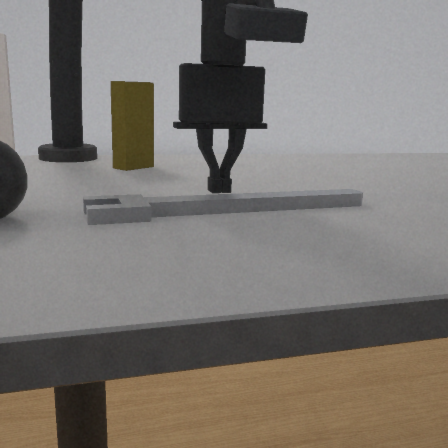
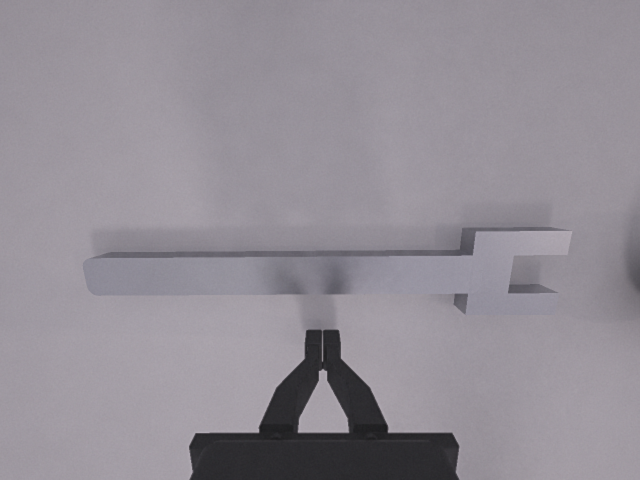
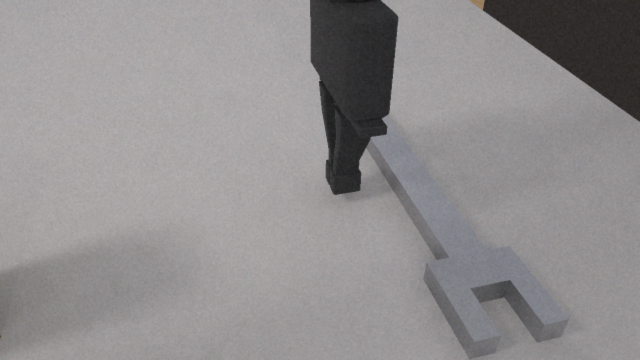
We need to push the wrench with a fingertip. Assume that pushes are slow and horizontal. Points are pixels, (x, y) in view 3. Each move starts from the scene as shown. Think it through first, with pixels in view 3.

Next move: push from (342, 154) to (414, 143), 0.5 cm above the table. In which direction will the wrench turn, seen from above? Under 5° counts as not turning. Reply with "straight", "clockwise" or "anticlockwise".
Center of mass: (414, 187)
Looking along the push, its line passes 5.4 cm left of the center of mass.
Pushing on the left turns it clockwise.
Answer: clockwise

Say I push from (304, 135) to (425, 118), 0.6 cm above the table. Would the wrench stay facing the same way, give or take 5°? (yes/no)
Center of mass: (414, 187)
Looking along the push, its line passes 8.8 cm left of the center of mass.
Pushing on the left turns it clockwise.
Answer: no

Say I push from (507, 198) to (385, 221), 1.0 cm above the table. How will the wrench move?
Center of mass: (414, 187)
Looking along the push, its line passes 3.2 cm left of the center of mass.
Pushing on the left turns it clockwise.
Answer: It slides, and turns clockwise by about 20° (seen from above).

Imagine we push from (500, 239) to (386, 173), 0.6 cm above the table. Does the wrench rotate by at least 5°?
Center of mass: (414, 187)
Looking along the push, its line passes 0.1 cm left of the center of mass.
That leaves almost no lever to turn it.
Answer: No

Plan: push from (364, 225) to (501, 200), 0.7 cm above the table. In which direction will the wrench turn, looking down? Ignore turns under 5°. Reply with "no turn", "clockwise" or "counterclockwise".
Center of mass: (414, 187)
Looking along the push, its line passes 2.8 cm right of the center of mass.
Pushing on the right turns it counterclockwise.
Answer: counterclockwise

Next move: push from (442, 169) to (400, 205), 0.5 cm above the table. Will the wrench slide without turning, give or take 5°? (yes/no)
Center of mass: (414, 187)
Looking along the push, its line passes 0.3 cm left of the center of mass.
That leaves almost no lever to turn it.
Answer: yes
